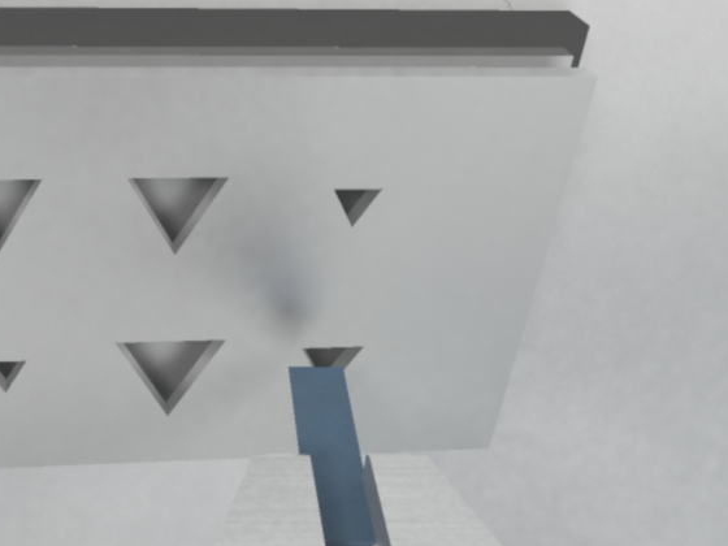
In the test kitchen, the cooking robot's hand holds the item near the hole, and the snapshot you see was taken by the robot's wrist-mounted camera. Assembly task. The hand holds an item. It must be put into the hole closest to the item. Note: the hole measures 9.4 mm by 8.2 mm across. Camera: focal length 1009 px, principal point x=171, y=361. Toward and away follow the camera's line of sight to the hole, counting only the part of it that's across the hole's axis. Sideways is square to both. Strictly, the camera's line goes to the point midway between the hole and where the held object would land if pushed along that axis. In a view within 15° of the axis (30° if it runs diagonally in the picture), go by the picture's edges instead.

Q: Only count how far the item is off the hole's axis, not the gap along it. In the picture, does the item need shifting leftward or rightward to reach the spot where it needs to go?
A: It needs shifting rightward.
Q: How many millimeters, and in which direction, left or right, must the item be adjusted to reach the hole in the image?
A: 3.0 mm, right
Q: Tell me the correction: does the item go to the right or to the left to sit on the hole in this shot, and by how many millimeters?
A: To the right, 3.0 millimeters
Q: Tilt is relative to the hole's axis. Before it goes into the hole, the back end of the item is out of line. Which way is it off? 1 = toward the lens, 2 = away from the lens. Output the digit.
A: 1
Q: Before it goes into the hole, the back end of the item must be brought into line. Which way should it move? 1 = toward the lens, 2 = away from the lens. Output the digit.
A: 2
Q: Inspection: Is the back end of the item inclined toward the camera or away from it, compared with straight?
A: The back end is inclined 3° toward the camera.
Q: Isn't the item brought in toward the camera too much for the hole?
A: Yes
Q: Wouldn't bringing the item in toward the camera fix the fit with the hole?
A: No
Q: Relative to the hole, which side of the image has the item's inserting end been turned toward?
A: Right
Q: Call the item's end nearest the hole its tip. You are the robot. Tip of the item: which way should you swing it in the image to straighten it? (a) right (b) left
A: b
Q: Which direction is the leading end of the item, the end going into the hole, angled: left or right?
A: right
